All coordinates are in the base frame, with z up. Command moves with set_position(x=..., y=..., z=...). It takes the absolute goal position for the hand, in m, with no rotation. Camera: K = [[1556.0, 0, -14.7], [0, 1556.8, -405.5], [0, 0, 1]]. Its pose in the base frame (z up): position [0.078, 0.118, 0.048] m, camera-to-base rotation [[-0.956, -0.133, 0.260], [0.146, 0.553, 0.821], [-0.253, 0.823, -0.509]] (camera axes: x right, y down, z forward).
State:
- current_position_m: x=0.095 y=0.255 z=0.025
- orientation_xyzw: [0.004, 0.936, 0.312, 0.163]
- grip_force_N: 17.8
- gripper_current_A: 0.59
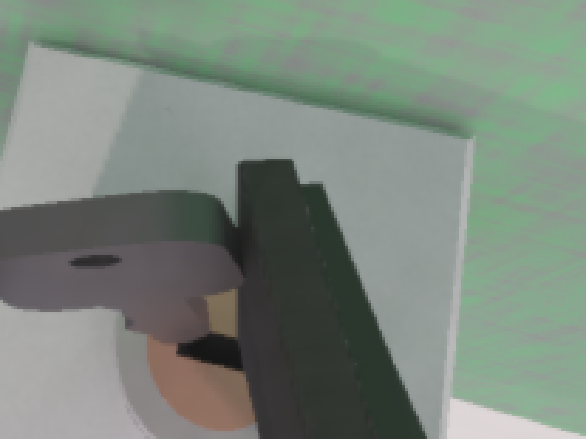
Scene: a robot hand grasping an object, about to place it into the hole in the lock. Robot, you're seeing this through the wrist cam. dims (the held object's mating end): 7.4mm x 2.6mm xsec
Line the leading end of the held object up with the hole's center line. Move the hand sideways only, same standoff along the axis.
set_position(x=0.091, y=0.255, z=0.026)
